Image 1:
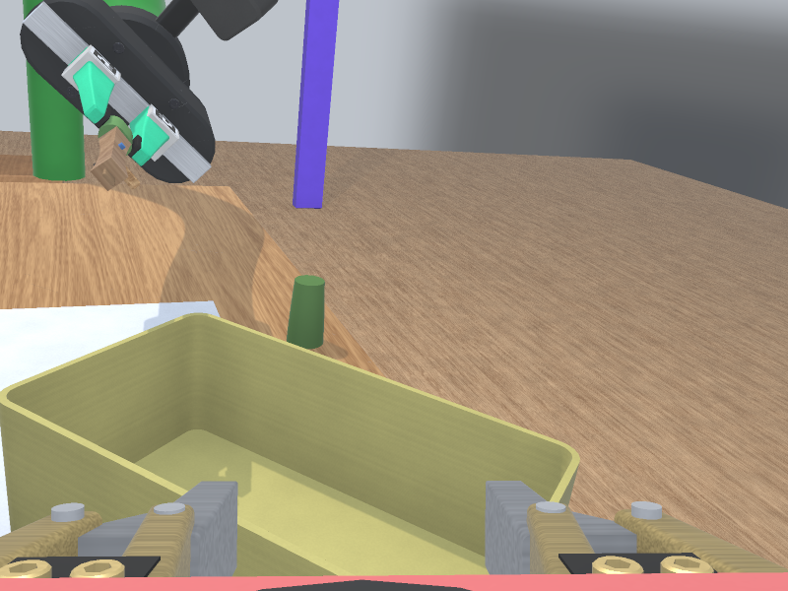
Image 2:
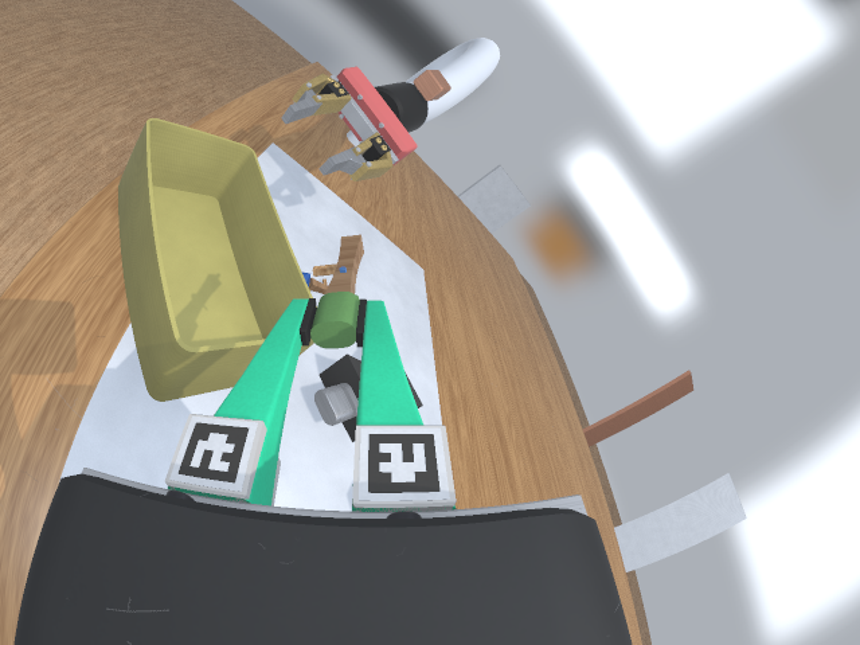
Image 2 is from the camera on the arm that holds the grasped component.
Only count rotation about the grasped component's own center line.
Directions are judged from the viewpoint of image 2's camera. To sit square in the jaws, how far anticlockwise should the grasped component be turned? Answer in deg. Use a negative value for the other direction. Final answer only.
-8
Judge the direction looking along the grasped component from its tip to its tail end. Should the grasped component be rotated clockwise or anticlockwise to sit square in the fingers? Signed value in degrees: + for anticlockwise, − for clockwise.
8
